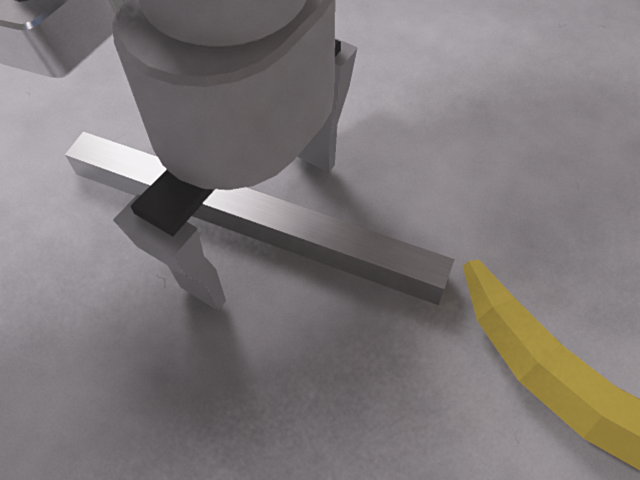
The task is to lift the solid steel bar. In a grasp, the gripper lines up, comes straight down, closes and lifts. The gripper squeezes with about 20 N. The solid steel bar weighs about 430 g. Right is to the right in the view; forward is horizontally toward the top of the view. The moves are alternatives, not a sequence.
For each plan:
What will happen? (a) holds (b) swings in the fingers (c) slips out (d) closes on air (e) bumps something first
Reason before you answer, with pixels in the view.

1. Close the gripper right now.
Open fingertips: (207, 288) and (310, 163)
Their height above the table: 0.4 cm
Way in: clear.
The fingers overlap it by 1.3 cm from their tips.
Width at the pads: 2.0 cm
Once gripped, the pads press on it head-on.
Weight: about 430 g
Center of mass: (250, 213), 0.6 cm horizontally from the middle of where it's gripped
The pads can hold that.
Answer: a

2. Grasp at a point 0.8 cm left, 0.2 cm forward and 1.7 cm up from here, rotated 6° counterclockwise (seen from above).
Open fingertips: (191, 271) and (287, 136)
Their height above the table: 2.0 cm
Way in: clear.
Between the pads: nothing. They close 0.4 cm short of it.
Answer: d

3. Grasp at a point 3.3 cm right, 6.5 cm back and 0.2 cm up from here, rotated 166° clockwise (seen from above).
Open fingertips: (294, 440) and (358, 261)
Their height above the table: 0.5 cm
Way in: a finger hits the solid steel bar at (386, 246).
Answer: e
